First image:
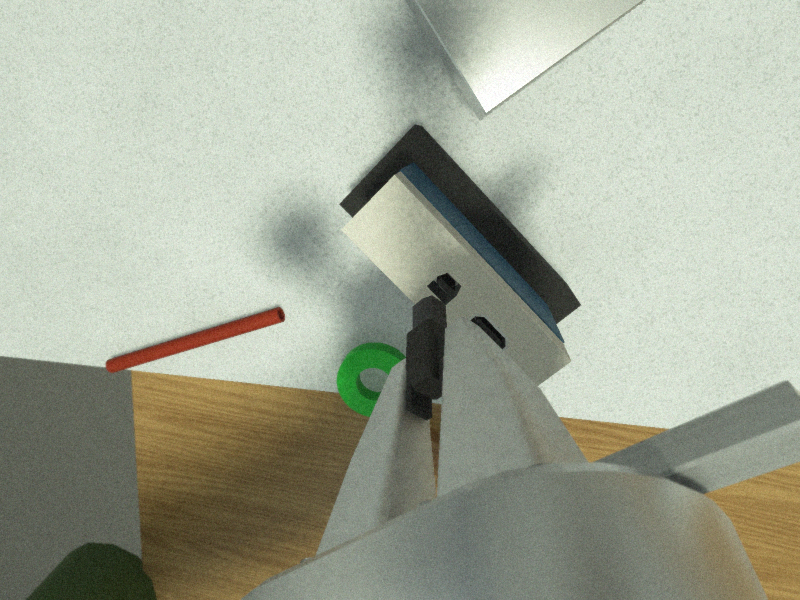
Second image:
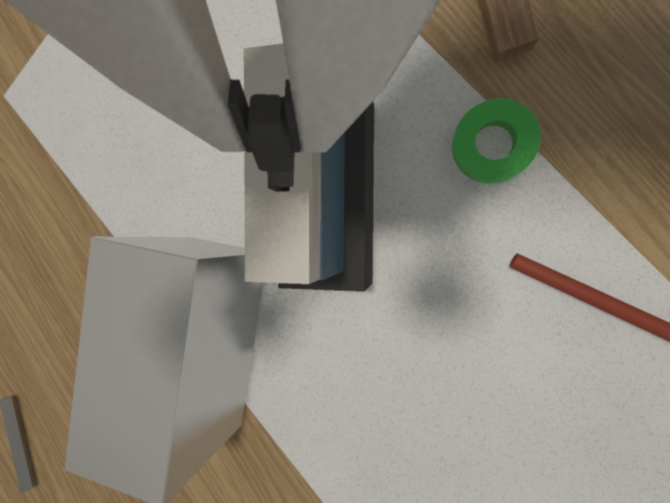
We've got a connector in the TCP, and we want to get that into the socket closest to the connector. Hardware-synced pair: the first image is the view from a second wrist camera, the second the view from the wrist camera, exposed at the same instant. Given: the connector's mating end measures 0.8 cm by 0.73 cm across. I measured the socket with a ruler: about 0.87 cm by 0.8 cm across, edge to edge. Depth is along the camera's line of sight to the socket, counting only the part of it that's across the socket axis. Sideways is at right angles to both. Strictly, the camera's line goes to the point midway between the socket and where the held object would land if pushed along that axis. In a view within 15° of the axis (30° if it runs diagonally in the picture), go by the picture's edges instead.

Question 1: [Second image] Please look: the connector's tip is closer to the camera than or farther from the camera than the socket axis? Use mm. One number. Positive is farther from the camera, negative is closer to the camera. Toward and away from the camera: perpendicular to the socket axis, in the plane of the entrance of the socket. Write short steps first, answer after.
The second image: tip at (282, 176), socket at (278, 179)
The first image: tip at (430, 305), socket at (445, 287)
Let g be the gap along the axis, d the offset away from the second image's camera, and s the offset downward in the second image
s ≈ -1.5 mm
In the second image it looks -0.8 mm out along the axis: 0.41 g + 0.91 d + 0.01 s = -0.8
In the first image it looks 6.1 mm out along the axis: 0.3 g - 0.43 d - 0.85 s = 6.1
Solving: g = 9.0 mm, d = -4.9 mm
Answer: -4.9

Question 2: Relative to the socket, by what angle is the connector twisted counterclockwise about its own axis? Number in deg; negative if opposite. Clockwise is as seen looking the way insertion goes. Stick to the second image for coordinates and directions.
3

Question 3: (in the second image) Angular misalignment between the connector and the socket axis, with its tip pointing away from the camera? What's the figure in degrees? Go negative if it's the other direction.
4
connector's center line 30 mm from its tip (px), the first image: (432, 385)
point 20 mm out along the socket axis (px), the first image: (442, 309)
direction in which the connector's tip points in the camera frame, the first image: [0.03, -0.68, 0.73]
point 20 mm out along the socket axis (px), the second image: (251, 167)
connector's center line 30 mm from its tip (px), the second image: (265, 110)
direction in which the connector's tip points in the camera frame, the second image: [-0.01, 0.31, 0.95]
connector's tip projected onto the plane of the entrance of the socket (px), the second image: (292, 180)
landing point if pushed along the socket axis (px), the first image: (432, 296)

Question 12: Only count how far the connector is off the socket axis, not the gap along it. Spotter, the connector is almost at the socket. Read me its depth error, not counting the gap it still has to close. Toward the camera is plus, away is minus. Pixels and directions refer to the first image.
-3.7 mm
